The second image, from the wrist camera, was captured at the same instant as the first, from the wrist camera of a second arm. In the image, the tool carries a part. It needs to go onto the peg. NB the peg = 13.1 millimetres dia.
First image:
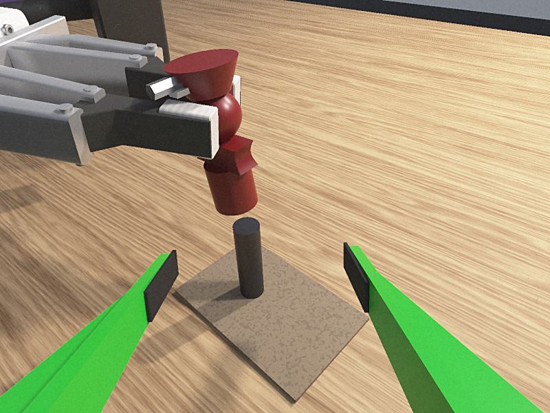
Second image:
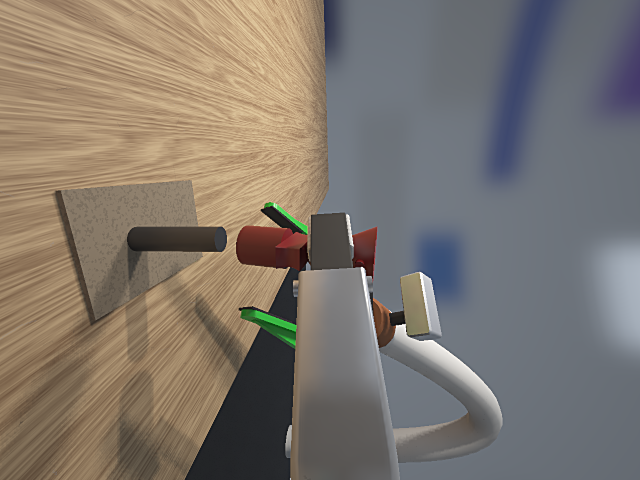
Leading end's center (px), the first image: (236, 203)
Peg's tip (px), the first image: (246, 225)
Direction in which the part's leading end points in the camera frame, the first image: [0.15, 0.80, 0.58]
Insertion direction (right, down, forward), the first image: [0.02, 0.78, 0.62]
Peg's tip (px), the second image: (221, 239)
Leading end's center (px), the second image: (245, 244)
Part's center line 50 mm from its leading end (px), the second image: (345, 254)
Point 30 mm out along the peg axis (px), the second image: (278, 239)
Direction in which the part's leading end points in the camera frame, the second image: [-0.97, -0.08, 0.21]
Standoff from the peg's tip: 13.9 mm
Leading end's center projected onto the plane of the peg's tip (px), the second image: (219, 244)
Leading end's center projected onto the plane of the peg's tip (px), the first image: (239, 225)
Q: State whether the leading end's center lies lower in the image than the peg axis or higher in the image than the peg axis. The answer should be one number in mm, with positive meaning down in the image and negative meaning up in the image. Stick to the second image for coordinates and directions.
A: 2.8
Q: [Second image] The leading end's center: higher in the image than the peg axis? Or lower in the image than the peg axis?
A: Lower
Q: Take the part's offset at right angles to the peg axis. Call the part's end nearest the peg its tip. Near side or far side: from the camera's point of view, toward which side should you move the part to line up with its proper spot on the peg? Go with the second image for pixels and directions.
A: Far side
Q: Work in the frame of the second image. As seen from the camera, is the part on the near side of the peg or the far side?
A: near
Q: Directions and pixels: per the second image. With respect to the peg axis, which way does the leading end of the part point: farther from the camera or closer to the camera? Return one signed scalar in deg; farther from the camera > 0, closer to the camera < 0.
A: 5.9
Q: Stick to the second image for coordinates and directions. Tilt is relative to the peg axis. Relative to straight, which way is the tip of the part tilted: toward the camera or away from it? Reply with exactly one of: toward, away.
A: away
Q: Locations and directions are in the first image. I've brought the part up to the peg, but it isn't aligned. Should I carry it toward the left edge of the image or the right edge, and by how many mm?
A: The right edge, 3.3 mm
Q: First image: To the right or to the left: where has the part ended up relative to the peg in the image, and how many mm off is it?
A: To the left, 3.3 mm
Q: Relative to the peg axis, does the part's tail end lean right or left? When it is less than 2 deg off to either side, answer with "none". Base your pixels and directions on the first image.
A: Left
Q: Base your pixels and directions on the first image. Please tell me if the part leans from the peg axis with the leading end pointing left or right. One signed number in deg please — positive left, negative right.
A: -6.5
